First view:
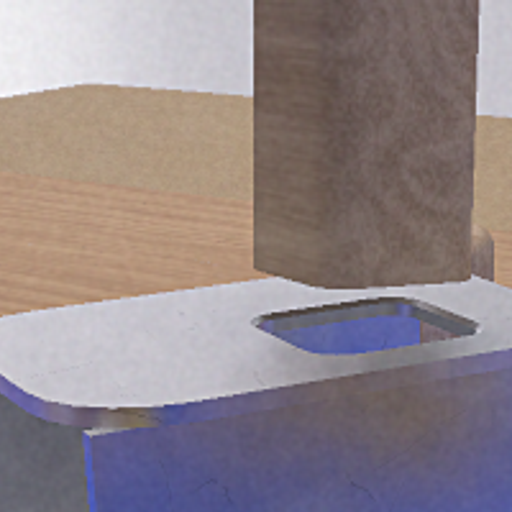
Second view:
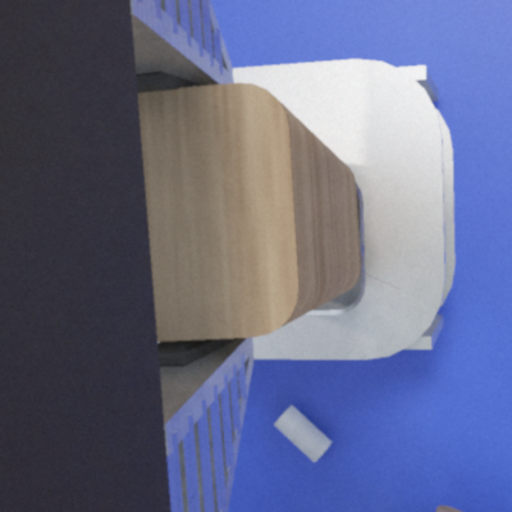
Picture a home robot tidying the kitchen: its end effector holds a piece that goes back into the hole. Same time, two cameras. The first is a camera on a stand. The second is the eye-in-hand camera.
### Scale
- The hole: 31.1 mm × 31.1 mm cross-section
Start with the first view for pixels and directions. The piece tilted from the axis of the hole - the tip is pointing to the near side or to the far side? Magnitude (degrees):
4 degrees to the near side

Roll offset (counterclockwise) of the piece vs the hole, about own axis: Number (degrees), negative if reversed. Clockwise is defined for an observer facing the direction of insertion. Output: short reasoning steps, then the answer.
Across its tip, its midline runs from (282, 278) to (435, 268)
Matched to the hole, that would run from (280, 277) to (437, 269)
So it's rolled about 2° counterclockwise
Answer: 2

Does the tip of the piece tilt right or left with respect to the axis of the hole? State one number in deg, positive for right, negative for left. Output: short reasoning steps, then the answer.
Tip at (360, 273)
30 mm back along its center line: (363, 90)
If it were straight, that would be at (355, 91)
The difference has a component of 8.8 px right
At about 6.09 px/mm, that's 8.8 / 6.09 = 1.4 mm
Its rear end leans asin(1.4 / 30) = 3° that way, so its tip points left
Answer: -3

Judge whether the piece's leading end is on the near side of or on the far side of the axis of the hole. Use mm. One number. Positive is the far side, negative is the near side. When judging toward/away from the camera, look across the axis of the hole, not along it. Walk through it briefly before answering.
The first view: tip at (360, 273), hole at (365, 324)
The second view: tip at (291, 229), hole at (294, 244)
Let g be the gap along the axis, d the offset away from the first view's camera, and s the offset to the right in the first view
s ≈ -0.5 mm
In the first view it looks 8.6 mm out along the axis: 0.97 g + 0.24 d = 8.6
In the second view it looks -3.4 mm across the axis (down is positive): -0.8 d + 0.6 s = -3.4
Solving: g = 7.9 mm, d = 3.9 mm
Answer: 3.9
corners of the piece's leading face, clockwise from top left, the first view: (241, 265), (391, 257), (483, 280), (326, 291)
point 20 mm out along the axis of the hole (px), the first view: (361, 205)
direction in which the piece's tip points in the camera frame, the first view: [-0.03, 0.95, 0.31]
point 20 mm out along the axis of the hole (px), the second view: (272, 248)
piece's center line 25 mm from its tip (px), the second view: (270, 227)
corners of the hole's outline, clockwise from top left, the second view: (227, 180), (358, 174), (362, 310), (232, 311)
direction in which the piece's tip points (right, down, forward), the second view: [0.16, -0.02, 0.99]
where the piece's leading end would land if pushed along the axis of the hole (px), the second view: (299, 228)
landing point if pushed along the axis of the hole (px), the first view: (362, 319)

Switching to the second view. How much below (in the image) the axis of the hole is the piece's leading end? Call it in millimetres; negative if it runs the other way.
-3.7

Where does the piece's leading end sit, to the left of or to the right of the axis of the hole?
right

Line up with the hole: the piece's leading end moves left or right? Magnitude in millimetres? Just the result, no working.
1.2 mm left
